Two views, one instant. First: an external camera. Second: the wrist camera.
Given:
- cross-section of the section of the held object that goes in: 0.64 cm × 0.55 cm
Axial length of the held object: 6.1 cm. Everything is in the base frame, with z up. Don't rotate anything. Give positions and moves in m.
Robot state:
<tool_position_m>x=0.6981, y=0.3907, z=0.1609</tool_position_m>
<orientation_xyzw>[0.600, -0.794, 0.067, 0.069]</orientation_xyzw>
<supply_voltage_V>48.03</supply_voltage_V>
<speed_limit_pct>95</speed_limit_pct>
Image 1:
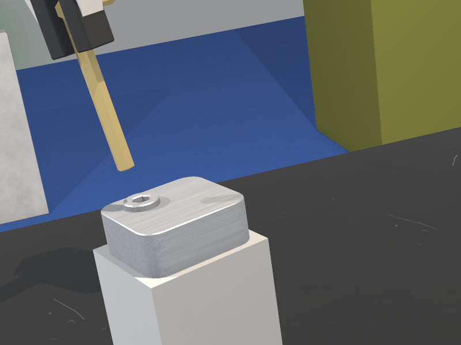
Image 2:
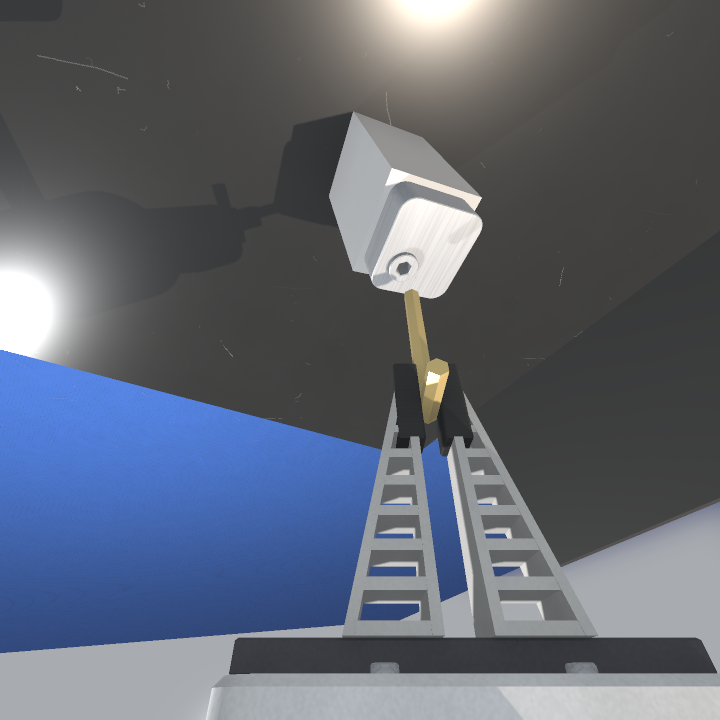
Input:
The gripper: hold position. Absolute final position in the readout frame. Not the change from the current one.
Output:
x=0.6981, y=0.3907, z=0.1609
